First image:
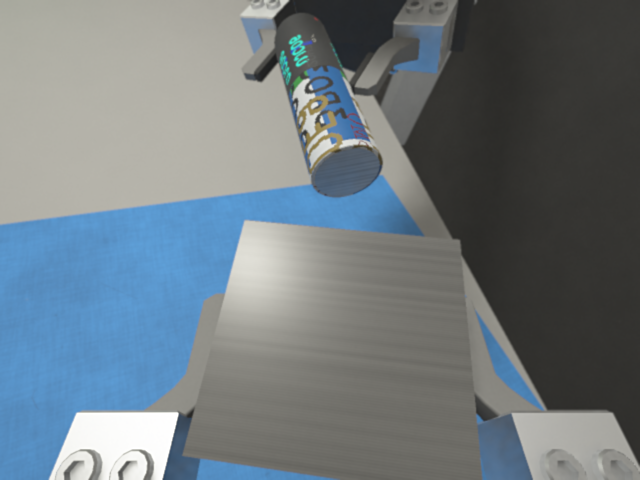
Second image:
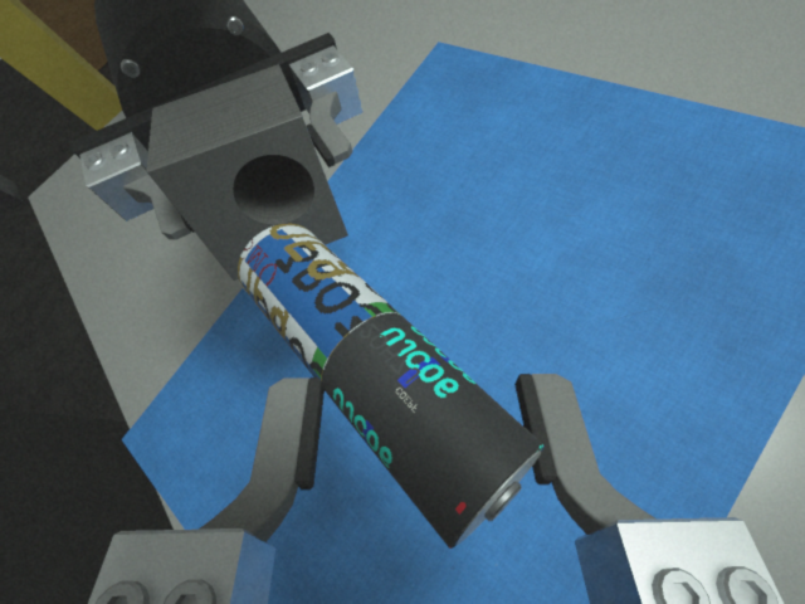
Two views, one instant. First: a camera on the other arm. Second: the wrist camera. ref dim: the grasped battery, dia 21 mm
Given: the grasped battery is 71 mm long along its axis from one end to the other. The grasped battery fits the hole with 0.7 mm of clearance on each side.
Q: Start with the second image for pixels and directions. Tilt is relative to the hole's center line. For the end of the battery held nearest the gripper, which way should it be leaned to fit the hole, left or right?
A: left

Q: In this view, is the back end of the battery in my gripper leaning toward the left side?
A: No

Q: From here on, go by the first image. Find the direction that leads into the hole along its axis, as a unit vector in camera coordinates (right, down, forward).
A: [-0.12, 0.88, -0.45]

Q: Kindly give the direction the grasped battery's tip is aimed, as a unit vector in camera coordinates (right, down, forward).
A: [0.22, 0.84, -0.49]

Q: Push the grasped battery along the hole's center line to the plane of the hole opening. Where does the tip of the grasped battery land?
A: (338, 265)

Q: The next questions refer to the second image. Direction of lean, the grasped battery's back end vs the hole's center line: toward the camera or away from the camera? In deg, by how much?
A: 1 degree toward

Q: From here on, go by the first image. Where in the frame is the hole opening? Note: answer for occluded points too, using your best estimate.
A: (322, 262)

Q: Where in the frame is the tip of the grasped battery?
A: (347, 174)

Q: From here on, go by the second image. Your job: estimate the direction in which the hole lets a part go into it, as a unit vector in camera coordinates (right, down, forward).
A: [-0.35, -0.71, 0.61]

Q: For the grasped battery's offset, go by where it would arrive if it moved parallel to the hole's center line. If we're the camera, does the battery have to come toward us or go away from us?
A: toward us

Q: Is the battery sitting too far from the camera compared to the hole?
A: Yes

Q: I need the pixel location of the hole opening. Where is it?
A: (275, 191)

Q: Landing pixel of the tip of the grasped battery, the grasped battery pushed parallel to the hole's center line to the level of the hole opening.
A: (264, 199)

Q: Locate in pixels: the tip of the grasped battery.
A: (279, 261)

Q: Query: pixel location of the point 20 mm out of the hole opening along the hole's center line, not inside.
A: (287, 233)

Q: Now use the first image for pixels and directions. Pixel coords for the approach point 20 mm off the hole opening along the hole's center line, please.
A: (331, 194)

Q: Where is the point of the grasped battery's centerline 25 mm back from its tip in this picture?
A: (327, 117)

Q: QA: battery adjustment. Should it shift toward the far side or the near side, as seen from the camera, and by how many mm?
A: Near side, 1 mm

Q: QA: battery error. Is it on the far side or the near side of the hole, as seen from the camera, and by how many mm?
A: Far side, 1 mm

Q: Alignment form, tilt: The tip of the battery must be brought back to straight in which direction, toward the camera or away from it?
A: The tip must be brought back 4° away from the camera.
